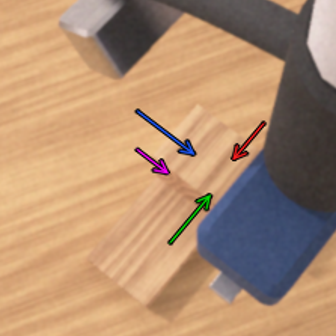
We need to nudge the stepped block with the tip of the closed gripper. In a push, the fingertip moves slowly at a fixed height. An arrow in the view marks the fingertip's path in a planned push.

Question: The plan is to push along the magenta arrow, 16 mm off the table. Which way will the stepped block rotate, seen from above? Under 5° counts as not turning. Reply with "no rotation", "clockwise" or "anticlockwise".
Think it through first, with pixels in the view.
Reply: The push goes from [137, 149] to [167, 172].
In the view, it goes mostly right.
The center of mass is at [190, 189].
The push's line passes through the center of mass.
Pushing right, through the center of mass, slides it with almost no turn.
Answer: no rotation
